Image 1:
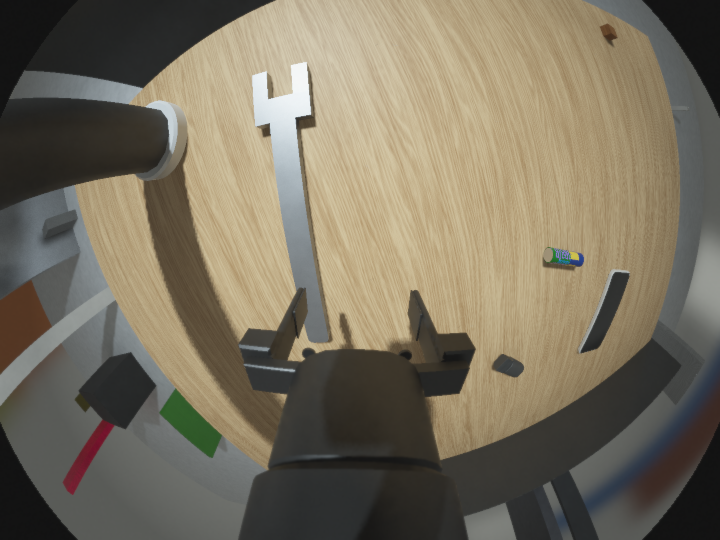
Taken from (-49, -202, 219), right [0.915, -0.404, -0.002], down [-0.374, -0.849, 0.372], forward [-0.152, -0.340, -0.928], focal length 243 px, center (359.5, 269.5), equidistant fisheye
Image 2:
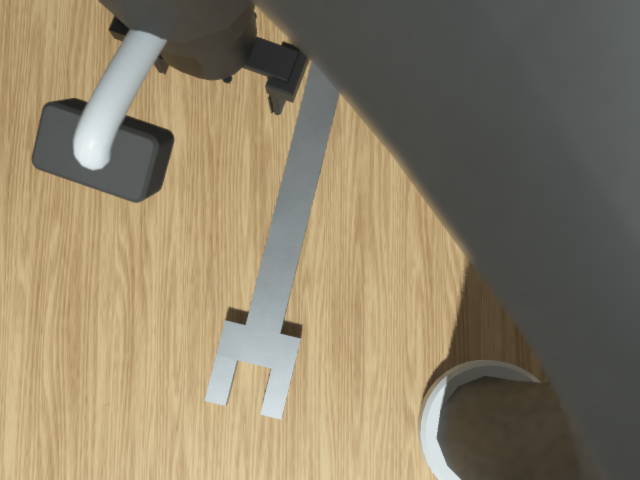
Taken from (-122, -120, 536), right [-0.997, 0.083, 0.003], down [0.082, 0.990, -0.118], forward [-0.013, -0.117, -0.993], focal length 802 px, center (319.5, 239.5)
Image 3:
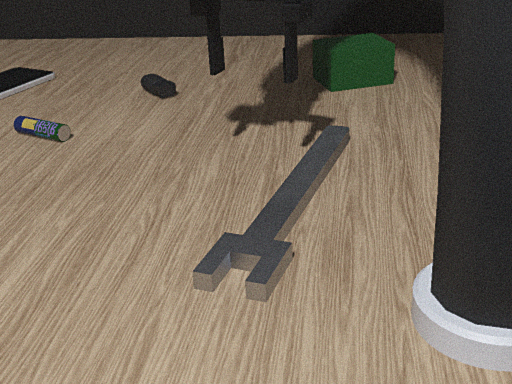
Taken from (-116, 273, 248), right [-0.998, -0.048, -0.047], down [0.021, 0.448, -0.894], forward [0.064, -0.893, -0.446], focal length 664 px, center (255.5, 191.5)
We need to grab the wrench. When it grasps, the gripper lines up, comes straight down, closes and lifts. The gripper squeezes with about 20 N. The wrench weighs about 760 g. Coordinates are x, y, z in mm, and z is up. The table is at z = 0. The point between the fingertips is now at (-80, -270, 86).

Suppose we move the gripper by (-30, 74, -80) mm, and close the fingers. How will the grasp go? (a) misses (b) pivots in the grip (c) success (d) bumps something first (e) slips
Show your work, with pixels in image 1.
Open fingertips: (261, 201) and (330, 199)
Their height above the table: 6 mm
Way in: clear.
The fingers overlap it by 8 mm from their tips.
Width at the pads: 24 mm
Once gripped, the pads press on it about 5° from head-on.
Weight: about 760 g
Center of mass: (293, 199), 1 mm horizontally from the middle of where it's gripped
The pads can hold that.
Answer: c

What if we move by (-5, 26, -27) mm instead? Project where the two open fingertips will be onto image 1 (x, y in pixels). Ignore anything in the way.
(291, 254) and (383, 256)

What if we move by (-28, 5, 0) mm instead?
(268, 308) and (365, 311)

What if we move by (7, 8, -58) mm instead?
(323, 256) and (401, 257)

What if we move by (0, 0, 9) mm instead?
(303, 307) and (411, 309)

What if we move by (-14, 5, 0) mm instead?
(284, 301) and (385, 304)

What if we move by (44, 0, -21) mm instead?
(369, 262) and (459, 264)

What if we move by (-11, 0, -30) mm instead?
(302, 286) and (387, 287)

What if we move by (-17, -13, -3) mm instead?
(296, 321) and (390, 324)
